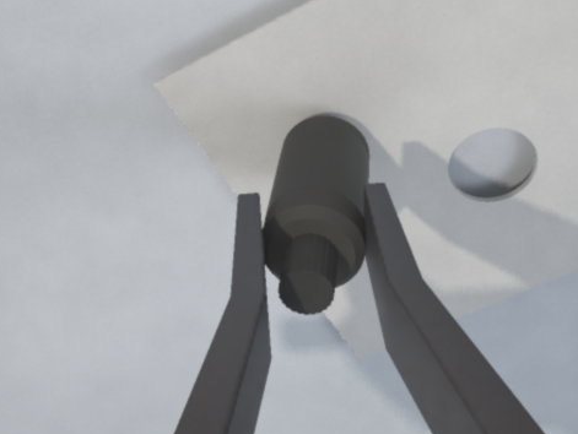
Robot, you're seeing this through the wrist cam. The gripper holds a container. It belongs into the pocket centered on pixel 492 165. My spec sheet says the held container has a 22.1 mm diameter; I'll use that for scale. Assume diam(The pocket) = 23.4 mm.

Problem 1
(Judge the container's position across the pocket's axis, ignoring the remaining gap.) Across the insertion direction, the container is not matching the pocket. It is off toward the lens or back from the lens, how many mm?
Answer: Toward the lens, 17 mm.

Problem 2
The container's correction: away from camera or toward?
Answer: Away from the camera.

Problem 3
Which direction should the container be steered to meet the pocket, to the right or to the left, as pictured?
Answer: It should be steered to the right.

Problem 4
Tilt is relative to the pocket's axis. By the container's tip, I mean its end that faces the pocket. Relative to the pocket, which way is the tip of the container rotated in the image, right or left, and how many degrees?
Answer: Right, 5 degrees

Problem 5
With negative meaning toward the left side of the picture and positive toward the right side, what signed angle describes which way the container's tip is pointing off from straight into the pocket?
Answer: +5°

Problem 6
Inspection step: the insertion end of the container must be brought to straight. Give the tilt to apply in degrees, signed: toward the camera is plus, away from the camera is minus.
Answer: 5°

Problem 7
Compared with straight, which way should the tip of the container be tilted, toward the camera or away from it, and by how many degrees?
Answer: Toward the camera, 5°
